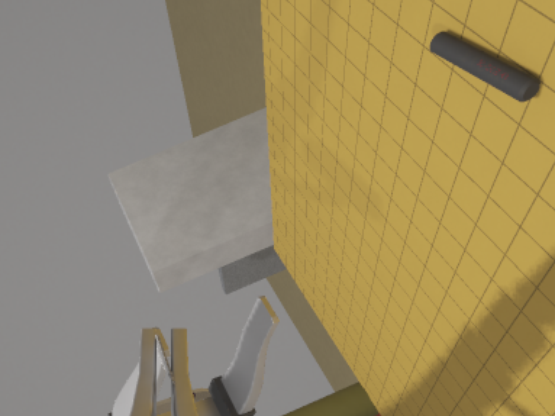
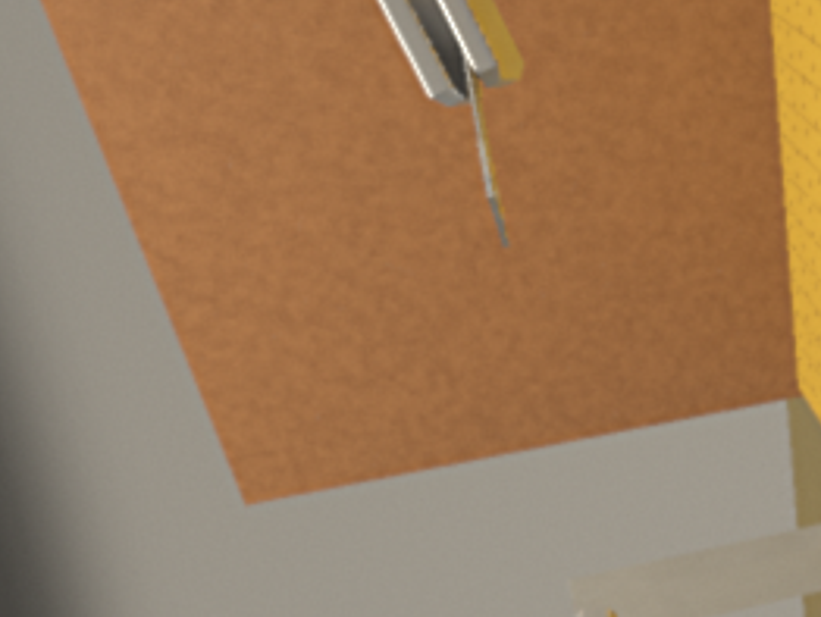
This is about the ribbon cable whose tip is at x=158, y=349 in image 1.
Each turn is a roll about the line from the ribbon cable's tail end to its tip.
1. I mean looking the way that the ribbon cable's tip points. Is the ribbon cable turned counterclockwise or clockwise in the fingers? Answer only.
counterclockwise
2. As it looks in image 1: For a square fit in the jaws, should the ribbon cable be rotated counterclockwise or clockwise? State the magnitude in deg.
clockwise, 19.5°
